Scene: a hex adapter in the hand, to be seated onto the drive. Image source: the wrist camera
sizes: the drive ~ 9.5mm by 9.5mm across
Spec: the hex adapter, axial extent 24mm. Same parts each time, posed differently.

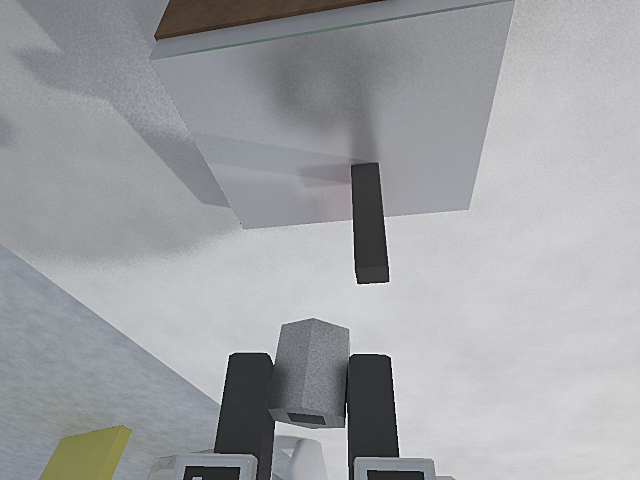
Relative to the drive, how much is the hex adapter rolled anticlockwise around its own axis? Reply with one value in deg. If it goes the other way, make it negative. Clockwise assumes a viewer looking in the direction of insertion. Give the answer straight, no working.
-5
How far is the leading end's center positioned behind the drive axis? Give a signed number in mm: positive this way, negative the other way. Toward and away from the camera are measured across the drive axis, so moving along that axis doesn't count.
16.7

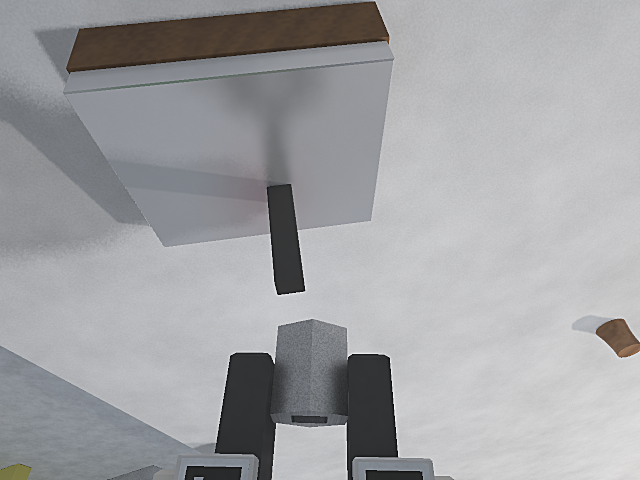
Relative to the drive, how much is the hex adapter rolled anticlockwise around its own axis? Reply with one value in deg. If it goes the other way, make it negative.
-3
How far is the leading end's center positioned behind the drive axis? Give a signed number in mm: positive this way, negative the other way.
1.6

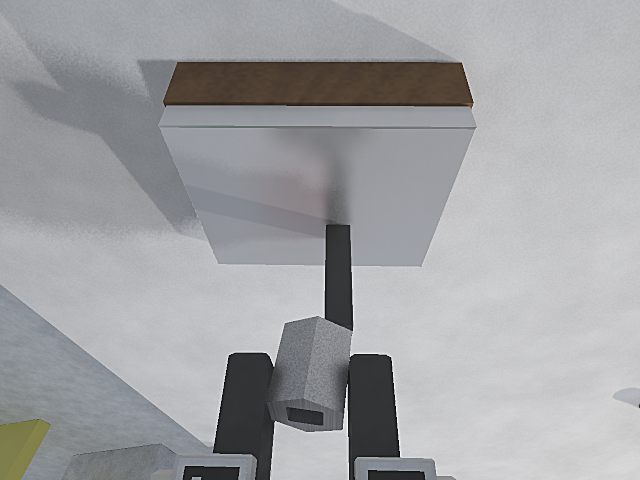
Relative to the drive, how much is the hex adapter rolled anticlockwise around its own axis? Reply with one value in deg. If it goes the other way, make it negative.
1
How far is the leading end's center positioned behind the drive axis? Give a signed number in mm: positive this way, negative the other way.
-7.4

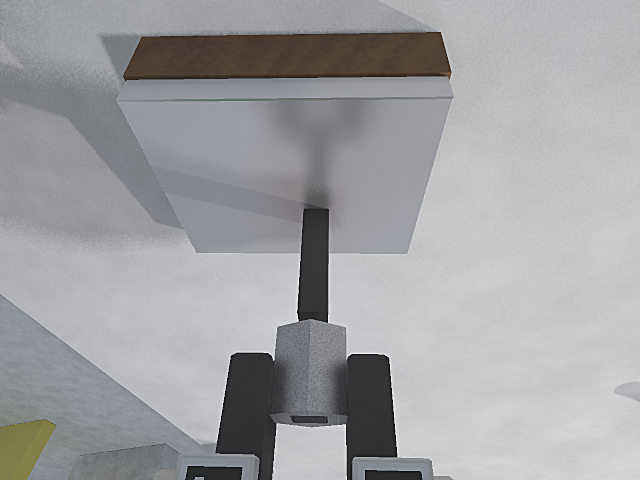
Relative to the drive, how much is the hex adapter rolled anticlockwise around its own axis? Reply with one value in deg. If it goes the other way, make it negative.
0
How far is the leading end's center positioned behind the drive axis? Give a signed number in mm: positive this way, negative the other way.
0.0

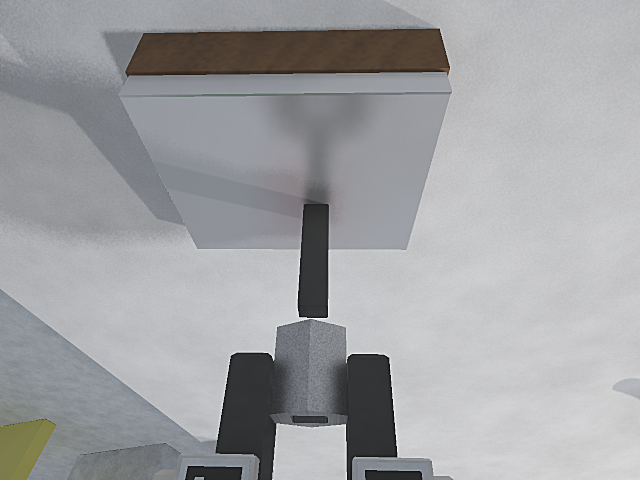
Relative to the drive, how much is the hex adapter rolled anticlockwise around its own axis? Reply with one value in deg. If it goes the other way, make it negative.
0
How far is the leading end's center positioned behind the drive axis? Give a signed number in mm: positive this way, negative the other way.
0.0

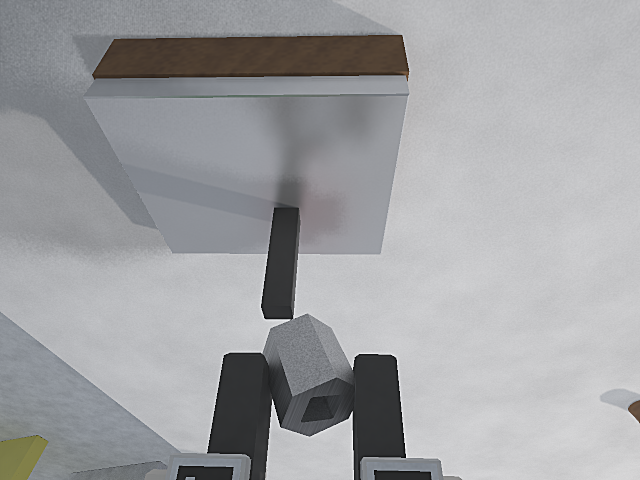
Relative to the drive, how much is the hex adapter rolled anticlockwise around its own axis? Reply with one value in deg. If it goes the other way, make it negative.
-23
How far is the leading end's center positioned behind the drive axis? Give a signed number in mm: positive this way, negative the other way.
3.1

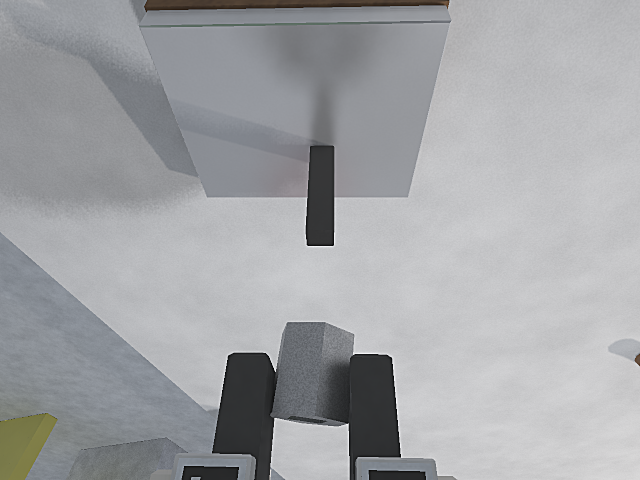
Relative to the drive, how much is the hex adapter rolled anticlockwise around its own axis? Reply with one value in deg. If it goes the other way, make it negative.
-13
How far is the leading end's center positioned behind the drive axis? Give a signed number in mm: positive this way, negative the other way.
7.2

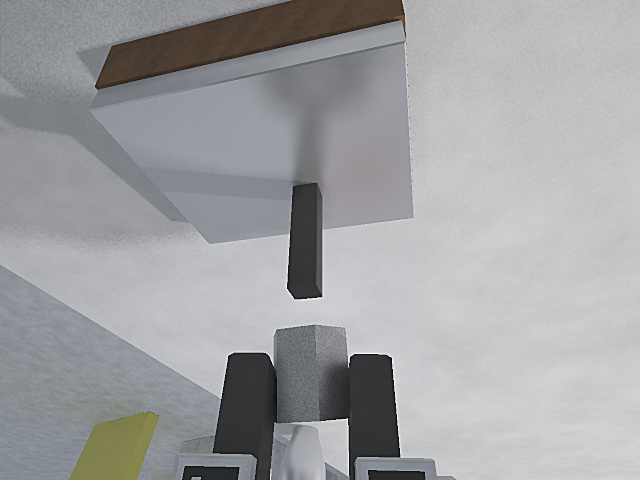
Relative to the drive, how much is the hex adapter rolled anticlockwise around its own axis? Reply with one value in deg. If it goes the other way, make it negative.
-23
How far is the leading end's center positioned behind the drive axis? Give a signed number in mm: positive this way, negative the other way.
1.7
